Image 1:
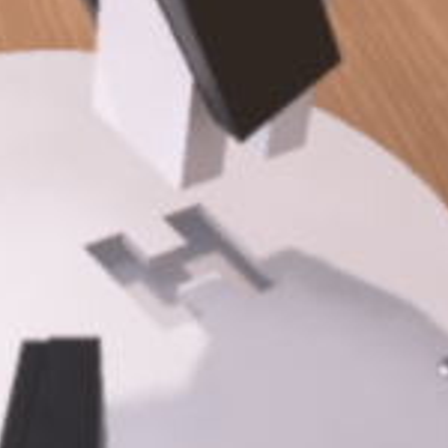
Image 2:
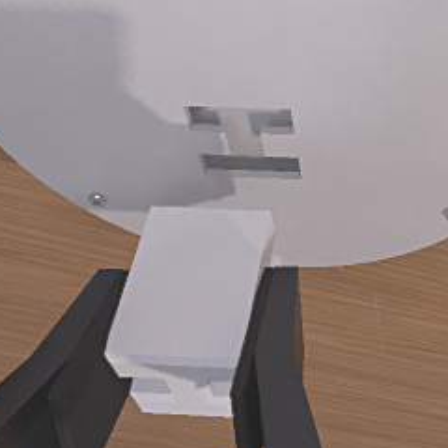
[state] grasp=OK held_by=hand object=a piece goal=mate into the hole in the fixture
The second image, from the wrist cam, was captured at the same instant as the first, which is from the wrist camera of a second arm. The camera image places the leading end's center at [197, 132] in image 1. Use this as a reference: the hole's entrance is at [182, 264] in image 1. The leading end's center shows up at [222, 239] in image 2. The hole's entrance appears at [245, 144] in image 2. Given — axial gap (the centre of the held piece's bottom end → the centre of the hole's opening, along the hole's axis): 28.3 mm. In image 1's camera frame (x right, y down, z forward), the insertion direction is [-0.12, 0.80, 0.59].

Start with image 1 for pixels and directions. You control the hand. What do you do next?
It's lined up and straight, so slide it straight in.
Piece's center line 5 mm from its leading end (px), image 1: [200, 107]
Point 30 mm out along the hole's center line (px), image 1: [199, 124]
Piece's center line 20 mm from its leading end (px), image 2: [203, 319]
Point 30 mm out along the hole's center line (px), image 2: [221, 245]
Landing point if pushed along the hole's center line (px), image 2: [245, 144]
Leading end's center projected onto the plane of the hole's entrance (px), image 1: [182, 264]
